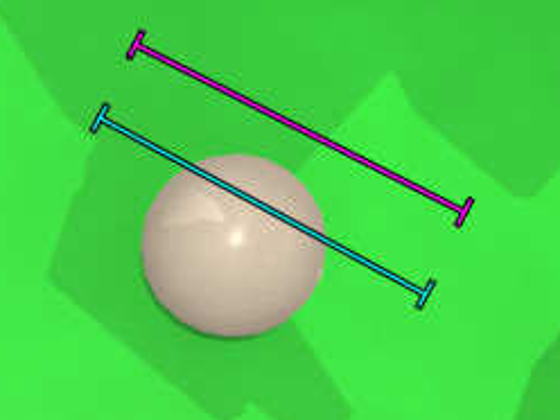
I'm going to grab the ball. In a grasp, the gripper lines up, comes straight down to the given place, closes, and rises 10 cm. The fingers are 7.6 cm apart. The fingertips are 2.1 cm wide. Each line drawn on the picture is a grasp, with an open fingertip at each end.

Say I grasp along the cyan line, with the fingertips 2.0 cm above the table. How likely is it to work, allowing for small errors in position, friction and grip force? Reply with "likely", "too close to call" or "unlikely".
likely
